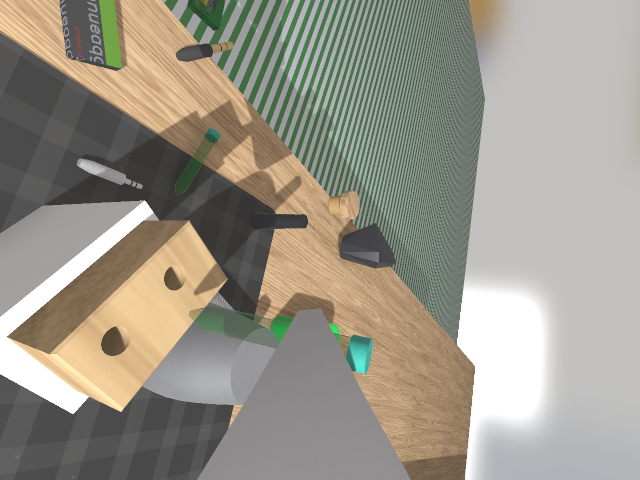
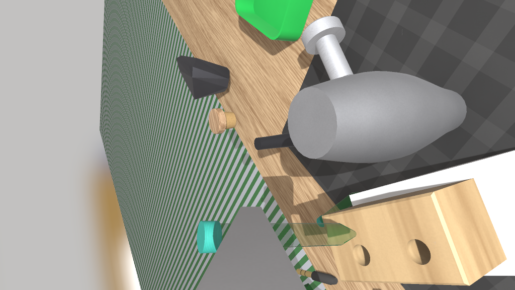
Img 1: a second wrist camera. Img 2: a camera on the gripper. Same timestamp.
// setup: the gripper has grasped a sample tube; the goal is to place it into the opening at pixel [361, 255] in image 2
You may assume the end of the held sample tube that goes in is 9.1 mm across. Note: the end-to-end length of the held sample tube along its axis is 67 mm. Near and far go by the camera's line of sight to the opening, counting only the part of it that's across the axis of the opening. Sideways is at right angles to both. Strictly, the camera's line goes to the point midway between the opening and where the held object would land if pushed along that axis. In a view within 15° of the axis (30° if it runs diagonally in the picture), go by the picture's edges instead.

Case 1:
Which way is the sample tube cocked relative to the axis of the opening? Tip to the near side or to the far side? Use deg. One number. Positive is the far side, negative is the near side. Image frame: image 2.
-3.3
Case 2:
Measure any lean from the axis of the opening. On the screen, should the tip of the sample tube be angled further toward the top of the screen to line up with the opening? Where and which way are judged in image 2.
Yes
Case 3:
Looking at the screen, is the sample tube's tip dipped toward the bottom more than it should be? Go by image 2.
Yes
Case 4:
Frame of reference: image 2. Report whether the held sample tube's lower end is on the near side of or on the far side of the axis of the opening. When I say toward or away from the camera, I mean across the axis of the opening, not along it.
Near side
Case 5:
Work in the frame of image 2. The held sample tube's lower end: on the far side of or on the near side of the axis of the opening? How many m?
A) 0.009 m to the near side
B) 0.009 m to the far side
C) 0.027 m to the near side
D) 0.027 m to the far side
A
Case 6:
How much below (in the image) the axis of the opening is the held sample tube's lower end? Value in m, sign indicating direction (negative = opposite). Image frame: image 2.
-0.009
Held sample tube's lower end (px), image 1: [190, 313]
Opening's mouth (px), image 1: [175, 277]
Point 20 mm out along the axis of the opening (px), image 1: [212, 282]
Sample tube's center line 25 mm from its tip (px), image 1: [250, 328]
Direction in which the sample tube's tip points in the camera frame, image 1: [-0.94, -0.14, 0.31]
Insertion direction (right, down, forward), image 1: [-0.85, -0.03, 0.53]
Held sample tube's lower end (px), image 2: [354, 233]
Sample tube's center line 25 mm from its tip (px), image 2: [304, 234]
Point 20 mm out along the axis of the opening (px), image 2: [329, 269]
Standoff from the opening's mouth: 0.007 m
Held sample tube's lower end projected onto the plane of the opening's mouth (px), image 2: [365, 229]
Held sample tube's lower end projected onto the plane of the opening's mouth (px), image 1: [178, 311]
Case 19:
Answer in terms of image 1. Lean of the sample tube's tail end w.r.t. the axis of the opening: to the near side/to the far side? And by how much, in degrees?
14.8° to the far side
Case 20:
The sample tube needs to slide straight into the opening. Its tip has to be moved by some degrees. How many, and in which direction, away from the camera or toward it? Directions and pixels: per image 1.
14.8 degrees, away from the camera.
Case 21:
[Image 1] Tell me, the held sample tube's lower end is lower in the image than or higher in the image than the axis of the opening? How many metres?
0.012 m lower
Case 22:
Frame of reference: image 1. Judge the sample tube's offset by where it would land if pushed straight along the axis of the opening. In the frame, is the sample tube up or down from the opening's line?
It's down from the line in the frame.
